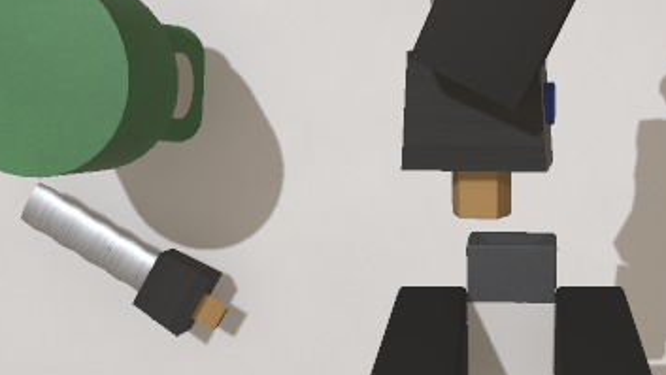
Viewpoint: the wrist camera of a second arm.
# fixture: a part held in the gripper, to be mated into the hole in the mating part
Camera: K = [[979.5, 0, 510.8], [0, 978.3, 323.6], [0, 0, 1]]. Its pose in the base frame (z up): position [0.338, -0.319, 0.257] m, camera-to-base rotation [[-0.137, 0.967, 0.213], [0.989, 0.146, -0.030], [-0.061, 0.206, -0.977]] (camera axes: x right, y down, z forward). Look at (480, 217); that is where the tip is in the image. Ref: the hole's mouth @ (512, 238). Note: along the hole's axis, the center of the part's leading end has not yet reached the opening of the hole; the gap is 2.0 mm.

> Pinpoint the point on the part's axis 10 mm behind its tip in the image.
(479, 139)

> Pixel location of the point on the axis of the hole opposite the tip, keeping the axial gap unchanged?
(512, 223)

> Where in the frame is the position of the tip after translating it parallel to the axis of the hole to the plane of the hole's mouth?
(480, 231)

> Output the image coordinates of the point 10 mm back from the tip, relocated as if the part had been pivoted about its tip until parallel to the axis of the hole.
(479, 140)

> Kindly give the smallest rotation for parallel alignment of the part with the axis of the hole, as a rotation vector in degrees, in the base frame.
[-1, 6, -1]

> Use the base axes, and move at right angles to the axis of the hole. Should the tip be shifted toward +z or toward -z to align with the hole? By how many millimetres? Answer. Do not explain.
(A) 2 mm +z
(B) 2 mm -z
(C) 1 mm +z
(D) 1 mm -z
A

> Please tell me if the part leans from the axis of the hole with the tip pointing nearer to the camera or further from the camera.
Nearer

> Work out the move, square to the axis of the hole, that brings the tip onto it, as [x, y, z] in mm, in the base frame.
[0.0, 4.4, 2.5]

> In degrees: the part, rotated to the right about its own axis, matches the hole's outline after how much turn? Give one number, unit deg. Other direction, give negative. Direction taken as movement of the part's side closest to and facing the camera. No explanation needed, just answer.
5

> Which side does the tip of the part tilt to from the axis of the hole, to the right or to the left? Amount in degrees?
0°

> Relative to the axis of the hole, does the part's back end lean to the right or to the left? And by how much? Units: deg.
0°

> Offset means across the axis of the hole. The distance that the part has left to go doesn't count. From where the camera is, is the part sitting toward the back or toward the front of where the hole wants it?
back

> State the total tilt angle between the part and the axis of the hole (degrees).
6
